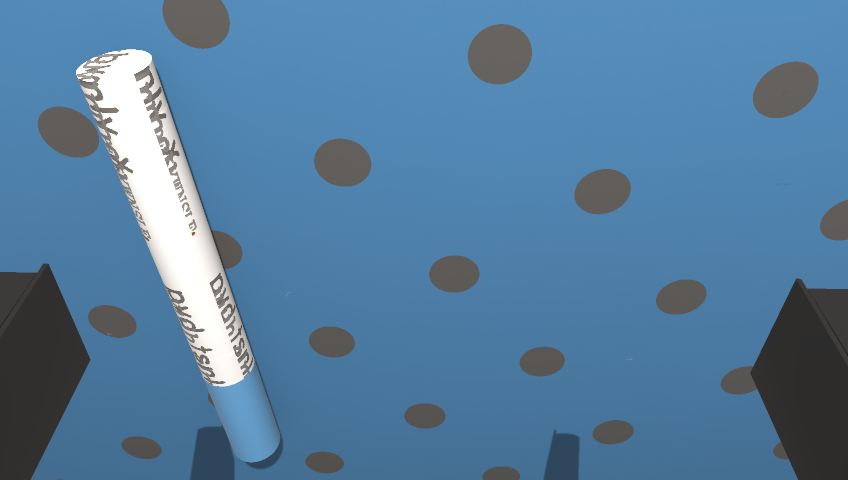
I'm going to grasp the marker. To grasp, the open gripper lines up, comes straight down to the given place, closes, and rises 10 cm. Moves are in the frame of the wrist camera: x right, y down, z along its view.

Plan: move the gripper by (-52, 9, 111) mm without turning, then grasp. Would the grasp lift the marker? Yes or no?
Yes

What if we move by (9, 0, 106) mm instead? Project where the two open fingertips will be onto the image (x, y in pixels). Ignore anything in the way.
(295, 273) and (615, 280)

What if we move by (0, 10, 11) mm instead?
(110, 375) and (732, 388)

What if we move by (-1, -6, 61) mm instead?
(211, 256) and (626, 264)

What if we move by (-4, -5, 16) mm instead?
(97, 269) and (690, 281)
